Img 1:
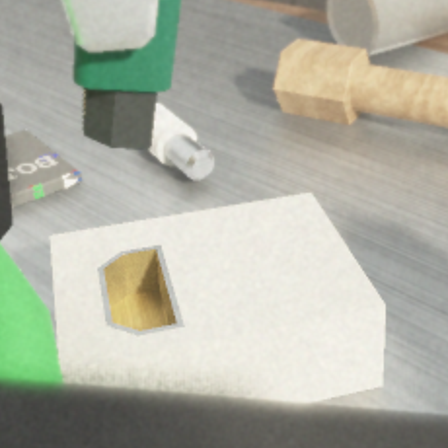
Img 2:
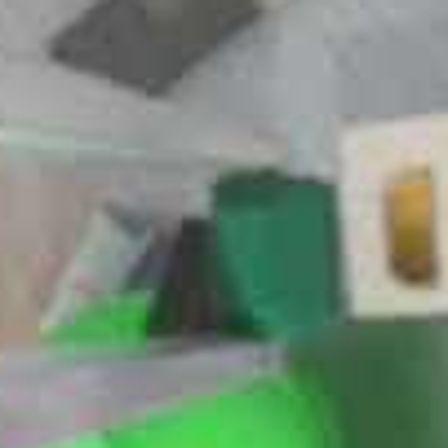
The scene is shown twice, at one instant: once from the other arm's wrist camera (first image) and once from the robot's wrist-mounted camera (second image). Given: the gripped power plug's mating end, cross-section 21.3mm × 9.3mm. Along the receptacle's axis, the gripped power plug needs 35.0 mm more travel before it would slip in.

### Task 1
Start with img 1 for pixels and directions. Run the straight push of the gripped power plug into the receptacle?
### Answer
No. Swing the gripped power plug's back end 9.7° to the left and 3.4° further from the camera, pivoting on its leading end. Roll it 4.3° anticlockwise, as seen from its back end. Move the gripped power plug 0.7 mm to the right and 3.9 mm further from the camera. Then push it straight in.
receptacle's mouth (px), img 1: x=137, y=289
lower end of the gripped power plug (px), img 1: x=114, y=113
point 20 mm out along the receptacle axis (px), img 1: x=126, y=187
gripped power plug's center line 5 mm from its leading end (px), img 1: x=117, y=83
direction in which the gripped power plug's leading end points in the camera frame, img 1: [-0.15, 0.90, 0.40]
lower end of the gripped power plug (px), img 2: x=312, y=248
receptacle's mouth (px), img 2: x=409, y=229
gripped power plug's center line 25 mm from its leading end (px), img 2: x=247, y=257
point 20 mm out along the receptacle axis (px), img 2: x=360, y=226
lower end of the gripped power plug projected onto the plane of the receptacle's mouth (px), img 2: x=406, y=249
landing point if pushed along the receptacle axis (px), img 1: x=134, y=303
